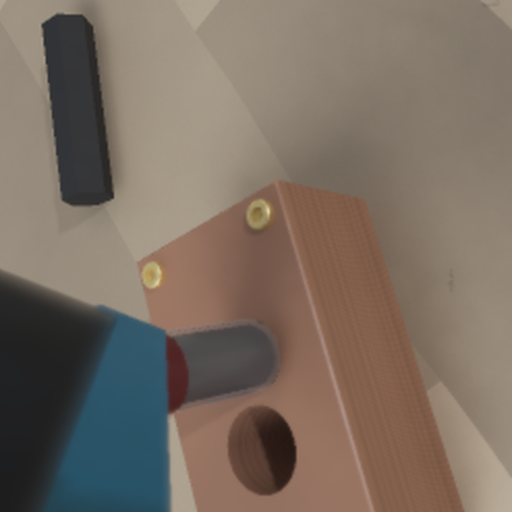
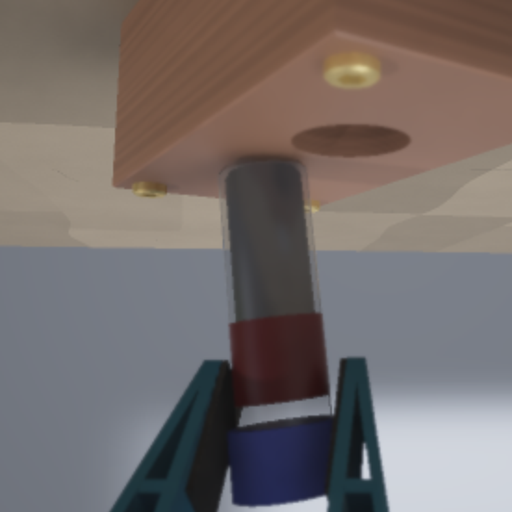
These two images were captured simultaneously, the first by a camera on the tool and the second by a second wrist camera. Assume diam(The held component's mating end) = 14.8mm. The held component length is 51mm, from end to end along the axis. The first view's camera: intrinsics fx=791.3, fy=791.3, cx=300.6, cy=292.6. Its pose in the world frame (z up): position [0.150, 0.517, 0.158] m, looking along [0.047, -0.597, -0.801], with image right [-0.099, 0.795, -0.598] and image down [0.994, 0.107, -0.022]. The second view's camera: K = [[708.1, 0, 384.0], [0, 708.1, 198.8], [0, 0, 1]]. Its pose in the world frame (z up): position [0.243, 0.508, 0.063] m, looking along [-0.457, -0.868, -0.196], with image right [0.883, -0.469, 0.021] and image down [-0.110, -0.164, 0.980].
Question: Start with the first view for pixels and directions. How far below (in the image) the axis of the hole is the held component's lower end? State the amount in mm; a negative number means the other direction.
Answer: -19
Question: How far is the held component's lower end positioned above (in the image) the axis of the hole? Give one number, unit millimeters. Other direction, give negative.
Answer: 19
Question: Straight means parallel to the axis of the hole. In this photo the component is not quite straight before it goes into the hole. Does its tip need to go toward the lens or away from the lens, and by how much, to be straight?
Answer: Away from the lens, 3°
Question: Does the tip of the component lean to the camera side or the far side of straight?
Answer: It leans to the camera side, by 3°.
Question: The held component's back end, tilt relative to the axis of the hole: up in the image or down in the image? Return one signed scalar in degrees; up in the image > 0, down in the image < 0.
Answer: -5
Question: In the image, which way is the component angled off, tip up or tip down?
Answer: Tip up
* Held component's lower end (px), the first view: (255, 354)
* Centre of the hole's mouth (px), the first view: (260, 450)
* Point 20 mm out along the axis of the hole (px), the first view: (190, 465)
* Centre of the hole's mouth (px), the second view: (351, 142)
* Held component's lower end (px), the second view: (262, 167)
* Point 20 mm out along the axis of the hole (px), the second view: (352, 274)
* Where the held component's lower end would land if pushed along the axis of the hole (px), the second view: (262, 163)
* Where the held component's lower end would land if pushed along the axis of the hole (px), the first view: (258, 354)
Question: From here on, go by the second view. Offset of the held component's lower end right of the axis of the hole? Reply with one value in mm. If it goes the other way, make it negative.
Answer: -14
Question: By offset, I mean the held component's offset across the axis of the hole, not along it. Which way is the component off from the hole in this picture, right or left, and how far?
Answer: Left, 14 mm
